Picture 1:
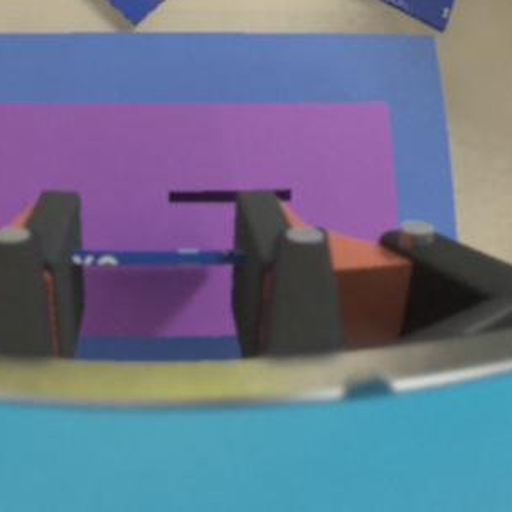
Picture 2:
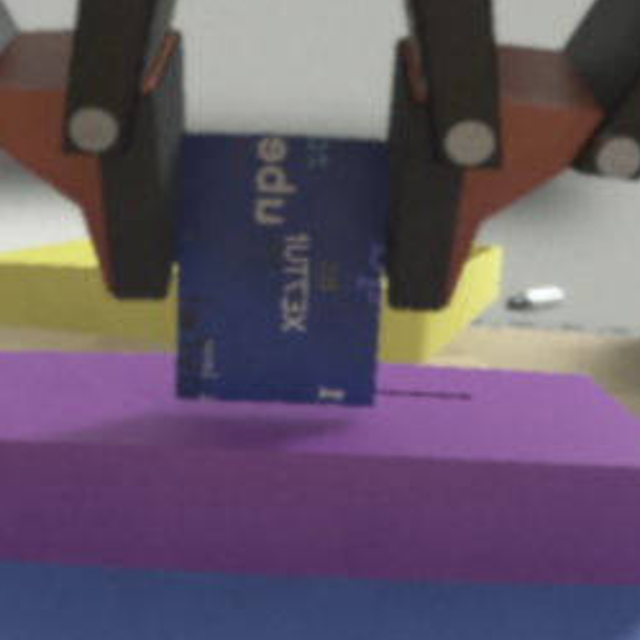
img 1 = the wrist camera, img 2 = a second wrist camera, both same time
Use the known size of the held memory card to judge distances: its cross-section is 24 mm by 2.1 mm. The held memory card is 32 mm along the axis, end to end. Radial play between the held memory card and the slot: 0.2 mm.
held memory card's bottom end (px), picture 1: (157, 260)
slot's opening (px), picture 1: (230, 196)
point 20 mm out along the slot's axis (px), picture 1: (245, 182)
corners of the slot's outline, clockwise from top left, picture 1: (168, 190), (291, 188), (291, 200), (168, 203)
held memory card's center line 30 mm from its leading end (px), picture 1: (157, 258)
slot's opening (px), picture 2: (382, 392)
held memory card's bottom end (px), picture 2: (275, 401)
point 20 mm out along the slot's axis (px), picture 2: (392, 244)
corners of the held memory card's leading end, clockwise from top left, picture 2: (178, 395), (373, 403), (374, 408), (175, 400)
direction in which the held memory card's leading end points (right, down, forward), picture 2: [-0.04, 0.94, 0.33]
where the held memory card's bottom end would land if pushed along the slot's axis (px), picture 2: (274, 412)
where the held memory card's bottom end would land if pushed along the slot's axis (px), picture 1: (157, 260)
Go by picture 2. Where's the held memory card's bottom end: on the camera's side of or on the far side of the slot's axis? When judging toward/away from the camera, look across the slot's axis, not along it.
camera's side
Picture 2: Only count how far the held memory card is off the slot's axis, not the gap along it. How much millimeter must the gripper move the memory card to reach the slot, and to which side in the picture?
13.6 mm to the right
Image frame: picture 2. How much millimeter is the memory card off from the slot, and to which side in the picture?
13.6 mm to the left
